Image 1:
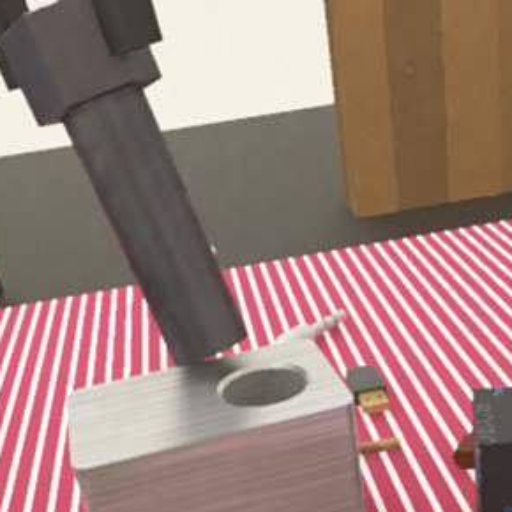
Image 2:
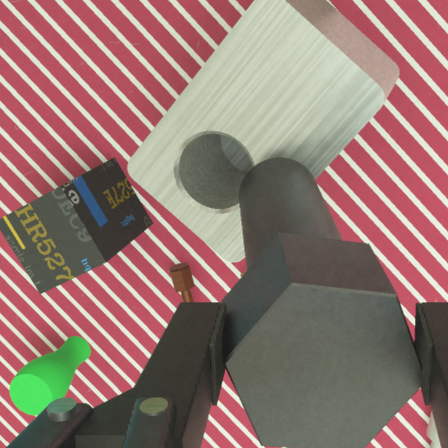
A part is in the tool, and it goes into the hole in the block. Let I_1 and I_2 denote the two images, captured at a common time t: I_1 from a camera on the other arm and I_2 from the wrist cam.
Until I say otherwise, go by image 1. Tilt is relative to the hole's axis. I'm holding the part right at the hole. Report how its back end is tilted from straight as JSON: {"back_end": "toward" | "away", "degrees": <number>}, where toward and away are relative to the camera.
{"back_end": "away", "degrees": 14}
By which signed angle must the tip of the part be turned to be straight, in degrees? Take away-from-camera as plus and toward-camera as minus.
+14°
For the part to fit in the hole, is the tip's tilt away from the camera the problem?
No
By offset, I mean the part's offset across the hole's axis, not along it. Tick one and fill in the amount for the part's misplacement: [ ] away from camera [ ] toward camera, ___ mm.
Away from camera, 21.5 mm
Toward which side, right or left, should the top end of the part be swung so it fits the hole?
right
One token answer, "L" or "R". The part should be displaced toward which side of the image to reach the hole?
R
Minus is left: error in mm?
-15.4 mm
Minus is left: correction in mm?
15.4 mm
